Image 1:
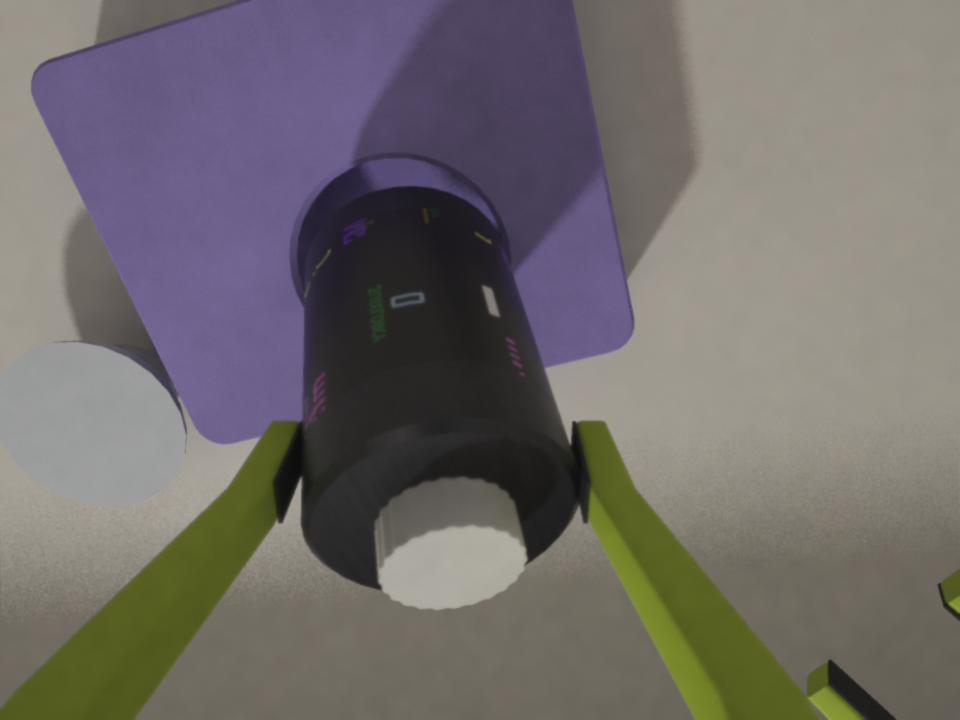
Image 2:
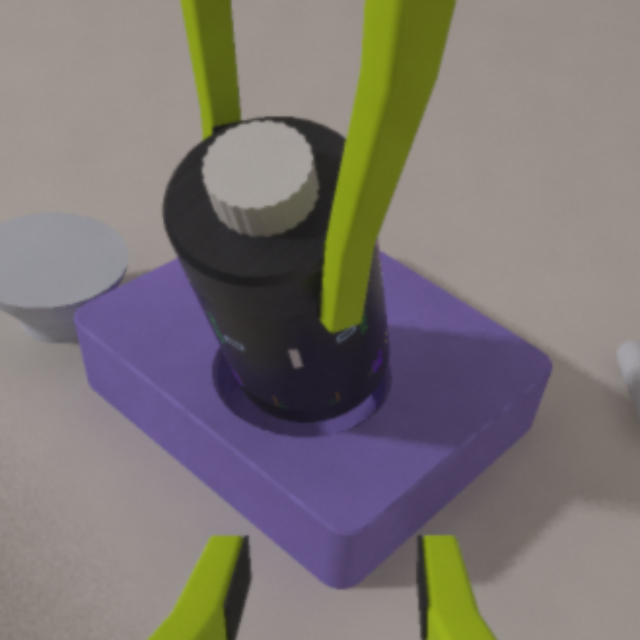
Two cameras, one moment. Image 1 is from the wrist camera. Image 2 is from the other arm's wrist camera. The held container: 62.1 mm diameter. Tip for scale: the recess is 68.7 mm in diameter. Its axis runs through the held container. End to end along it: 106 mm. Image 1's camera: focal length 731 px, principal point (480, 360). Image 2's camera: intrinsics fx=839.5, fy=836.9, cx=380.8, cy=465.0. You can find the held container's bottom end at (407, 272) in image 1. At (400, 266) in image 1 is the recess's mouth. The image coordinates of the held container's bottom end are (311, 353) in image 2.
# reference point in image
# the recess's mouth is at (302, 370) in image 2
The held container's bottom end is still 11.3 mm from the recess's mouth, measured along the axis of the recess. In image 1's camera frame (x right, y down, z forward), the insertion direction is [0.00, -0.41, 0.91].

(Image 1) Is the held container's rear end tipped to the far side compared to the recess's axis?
Yes
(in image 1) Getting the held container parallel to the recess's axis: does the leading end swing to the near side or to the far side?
Far side
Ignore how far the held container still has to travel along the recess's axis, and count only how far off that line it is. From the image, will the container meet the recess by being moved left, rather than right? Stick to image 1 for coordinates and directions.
Yes
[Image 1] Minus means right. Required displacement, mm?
2.5 mm
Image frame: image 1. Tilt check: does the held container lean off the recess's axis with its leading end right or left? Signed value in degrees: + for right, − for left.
-15
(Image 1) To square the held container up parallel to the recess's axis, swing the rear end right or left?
Left
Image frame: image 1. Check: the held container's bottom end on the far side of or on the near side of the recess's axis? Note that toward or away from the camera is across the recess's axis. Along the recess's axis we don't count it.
Near side
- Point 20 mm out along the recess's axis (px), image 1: (394, 286)
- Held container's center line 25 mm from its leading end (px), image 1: (415, 322)
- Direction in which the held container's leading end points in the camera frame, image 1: [-0.16, -0.67, 0.73]
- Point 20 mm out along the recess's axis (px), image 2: (304, 333)
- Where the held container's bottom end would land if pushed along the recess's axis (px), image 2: (310, 374)
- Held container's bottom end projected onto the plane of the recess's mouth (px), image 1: (410, 261)
